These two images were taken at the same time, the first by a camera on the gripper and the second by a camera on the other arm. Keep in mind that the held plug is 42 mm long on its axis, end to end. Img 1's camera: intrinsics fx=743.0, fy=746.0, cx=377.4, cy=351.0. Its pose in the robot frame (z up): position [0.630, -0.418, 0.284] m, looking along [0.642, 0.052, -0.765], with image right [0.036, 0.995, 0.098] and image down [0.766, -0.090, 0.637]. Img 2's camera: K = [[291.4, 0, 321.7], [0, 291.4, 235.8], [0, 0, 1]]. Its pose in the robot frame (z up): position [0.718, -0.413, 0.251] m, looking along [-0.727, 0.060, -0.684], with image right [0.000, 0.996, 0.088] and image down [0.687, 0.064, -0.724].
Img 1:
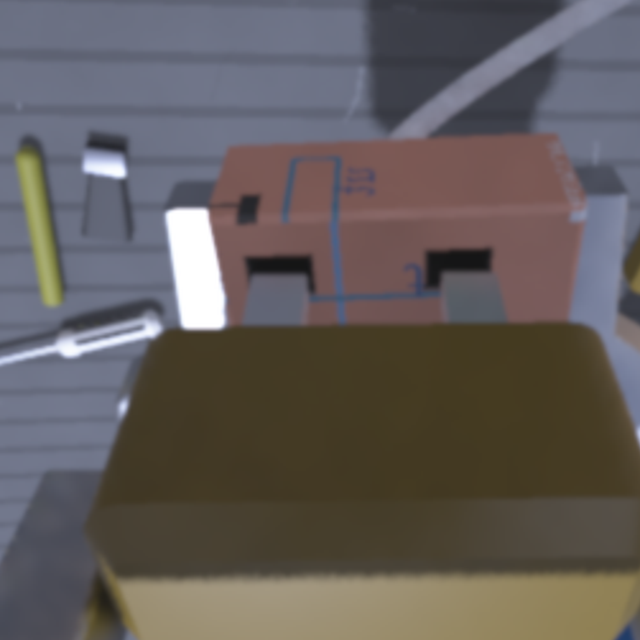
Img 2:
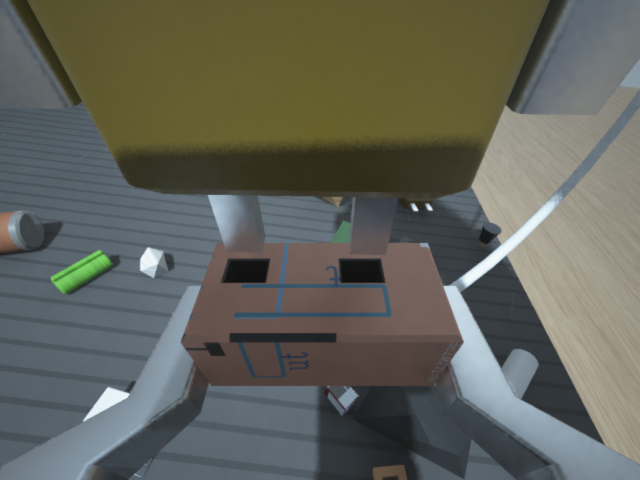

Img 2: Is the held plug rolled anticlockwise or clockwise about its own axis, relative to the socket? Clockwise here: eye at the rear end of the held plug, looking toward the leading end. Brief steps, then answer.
Across its leading end, its midline runs from (230, 245) to (383, 248)
Matched to the socket, that would run from (229, 247) to (383, 247)
So it's rolled about 2° clockwise
Answer: Clockwise
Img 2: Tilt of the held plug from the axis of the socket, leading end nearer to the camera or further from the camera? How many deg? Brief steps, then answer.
Leading end at (306, 247)
30 mm back along its center line: (296, 61)
If it were straight, that would be at (296, 61)
The difference has a component of 0.0 px further from the camera
At about 2.32 px/mm, that's 0.0 / 2.32 = 0.0 mm
Its rear end leans asin(0.0 / 30) = 0° that way
Answer: 0 degrees
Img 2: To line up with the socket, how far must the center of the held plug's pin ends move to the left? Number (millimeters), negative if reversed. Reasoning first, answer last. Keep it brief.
Leading end at (306, 247), socket at (303, 270)
Gap along the axis ≈ 4.8 mm
Pushed straight in, it lands at (307, 264)
Its miss has a component of 4.1 px to the right
Scale that way ≈ 5.18 px/mm
Offset = 4.1 / 5.18 = 0.8 mm
Answer: +0.8
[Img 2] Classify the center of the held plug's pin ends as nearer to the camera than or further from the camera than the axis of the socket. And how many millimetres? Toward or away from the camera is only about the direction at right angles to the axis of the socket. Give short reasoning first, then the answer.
Img 2: leading end at (306, 247), socket at (303, 270)
Img 1: leading end at (374, 285), socket at (369, 272)
Let g be the gap along the axis, d the offset away from img 2's camera, and s the offset to the right in img 2
s ≈ 0.8 mm
In img 2 it looks 4.1 mm out along the axis: 0.64 g + 0.77 d - 0.01 s = 4.1
In img 1 it looks 1.5 mm out along the axis: 0.57 g - 0.82 d - 0.11 s = 1.5
Solving: g = 4.8 mm, d = 1.4 mm
Answer: Further, 1.4 mm
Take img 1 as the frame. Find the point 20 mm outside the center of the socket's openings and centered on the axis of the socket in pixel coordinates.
(369, 382)
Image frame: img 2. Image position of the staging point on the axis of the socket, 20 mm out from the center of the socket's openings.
(297, 181)
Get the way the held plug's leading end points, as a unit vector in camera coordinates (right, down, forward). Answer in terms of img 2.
[0.00, 0.72, 0.69]
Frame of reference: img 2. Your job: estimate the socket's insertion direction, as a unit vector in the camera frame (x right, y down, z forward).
[0.00, 0.72, 0.69]
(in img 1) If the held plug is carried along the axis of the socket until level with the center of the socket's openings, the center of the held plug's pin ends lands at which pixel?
(374, 262)
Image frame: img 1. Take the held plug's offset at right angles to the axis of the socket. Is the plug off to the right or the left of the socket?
It's off to the right.
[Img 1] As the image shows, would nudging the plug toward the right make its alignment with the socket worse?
Yes
